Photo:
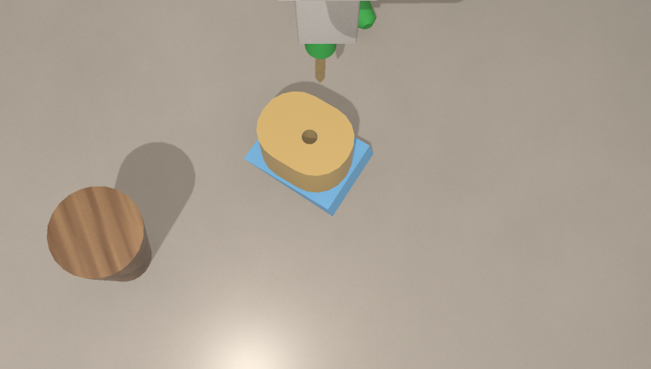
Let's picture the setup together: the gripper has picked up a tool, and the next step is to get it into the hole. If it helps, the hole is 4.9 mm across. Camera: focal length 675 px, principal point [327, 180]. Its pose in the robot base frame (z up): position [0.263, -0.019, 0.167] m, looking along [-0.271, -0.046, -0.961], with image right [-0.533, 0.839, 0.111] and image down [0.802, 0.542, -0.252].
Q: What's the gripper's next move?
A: Tilt the tool's tail end 3° away from the camera, pivoting on its leading end. Shift the tool 4 mm left and 6 mm toward the camera. Then slide it straight in.
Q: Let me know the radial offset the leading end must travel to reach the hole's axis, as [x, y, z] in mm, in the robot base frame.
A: [7.0, 0.3, 0.0]
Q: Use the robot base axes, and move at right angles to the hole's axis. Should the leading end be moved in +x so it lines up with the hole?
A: yes
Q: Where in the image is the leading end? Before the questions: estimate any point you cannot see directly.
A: [319, 82]
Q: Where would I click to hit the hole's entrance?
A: [309, 136]
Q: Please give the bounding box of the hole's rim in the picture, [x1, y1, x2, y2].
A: [301, 129, 317, 144]
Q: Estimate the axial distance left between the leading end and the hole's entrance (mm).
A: 25 mm
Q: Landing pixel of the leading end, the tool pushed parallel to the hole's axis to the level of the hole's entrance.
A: [320, 118]
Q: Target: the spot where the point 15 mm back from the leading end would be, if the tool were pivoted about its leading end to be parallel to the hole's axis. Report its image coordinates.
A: [319, 55]
